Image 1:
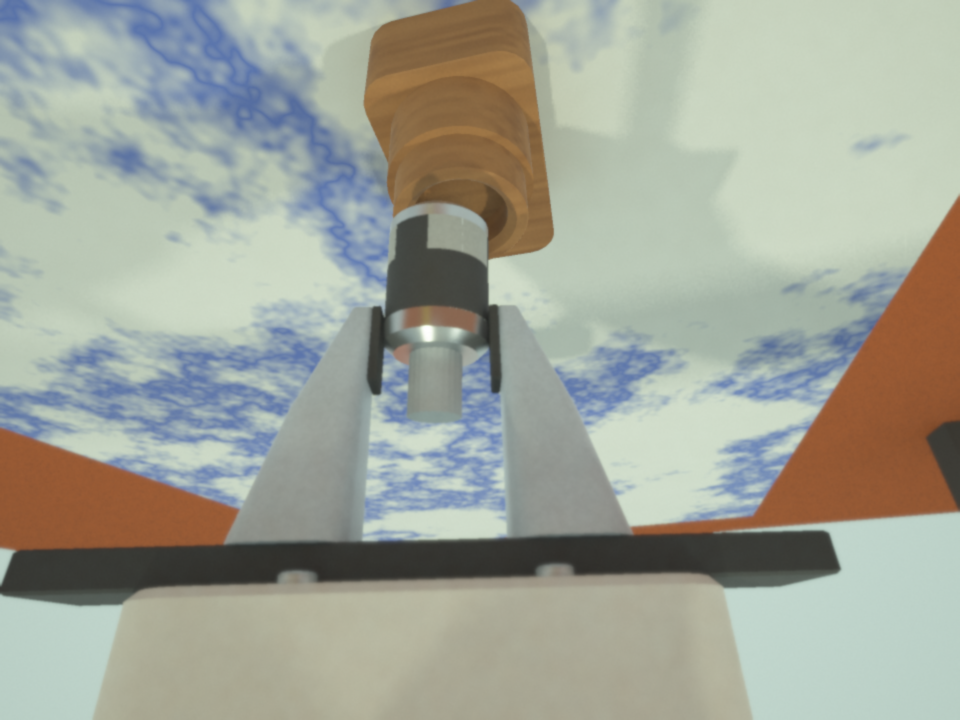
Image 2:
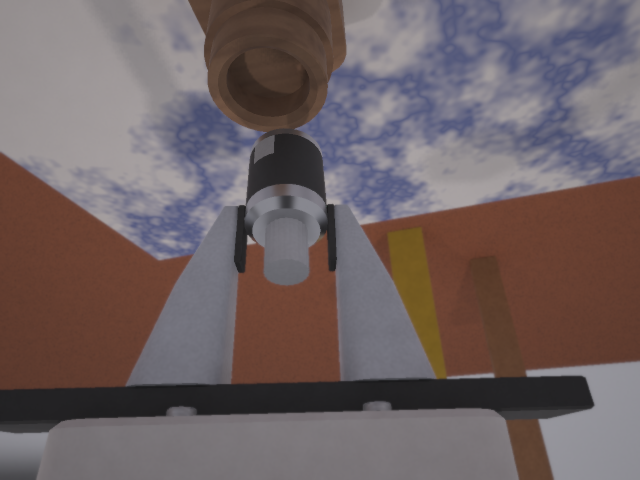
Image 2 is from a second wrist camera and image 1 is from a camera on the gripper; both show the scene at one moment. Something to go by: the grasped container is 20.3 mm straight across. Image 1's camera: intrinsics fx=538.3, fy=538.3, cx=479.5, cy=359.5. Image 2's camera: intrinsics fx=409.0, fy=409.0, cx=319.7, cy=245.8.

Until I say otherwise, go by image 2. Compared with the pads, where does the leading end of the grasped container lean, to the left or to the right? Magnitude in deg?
Left, 1°
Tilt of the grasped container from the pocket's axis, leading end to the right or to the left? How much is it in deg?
0°
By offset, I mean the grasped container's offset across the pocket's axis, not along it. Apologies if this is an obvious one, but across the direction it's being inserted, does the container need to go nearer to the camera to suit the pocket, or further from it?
nearer
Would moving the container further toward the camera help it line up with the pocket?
Yes
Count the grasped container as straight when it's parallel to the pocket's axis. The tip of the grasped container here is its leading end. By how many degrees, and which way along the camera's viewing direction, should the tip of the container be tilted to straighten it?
10° toward the camera
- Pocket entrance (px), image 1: (461, 222)
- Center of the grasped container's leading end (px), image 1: (439, 223)
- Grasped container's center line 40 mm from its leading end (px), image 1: (434, 410)
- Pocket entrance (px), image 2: (268, 90)
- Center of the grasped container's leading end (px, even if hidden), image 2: (286, 154)
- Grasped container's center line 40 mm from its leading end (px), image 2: (286, 267)
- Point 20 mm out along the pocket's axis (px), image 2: (265, 146)
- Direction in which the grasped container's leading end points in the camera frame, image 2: [-0.05, -0.78, 0.63]
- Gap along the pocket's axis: 12.0 mm
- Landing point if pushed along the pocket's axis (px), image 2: (287, 123)
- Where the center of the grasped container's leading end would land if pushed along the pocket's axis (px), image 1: (440, 183)
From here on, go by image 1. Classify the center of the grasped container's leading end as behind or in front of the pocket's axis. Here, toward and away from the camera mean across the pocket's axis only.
In front
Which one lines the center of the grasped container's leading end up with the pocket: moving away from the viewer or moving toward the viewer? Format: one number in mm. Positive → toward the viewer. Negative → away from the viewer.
-12.1
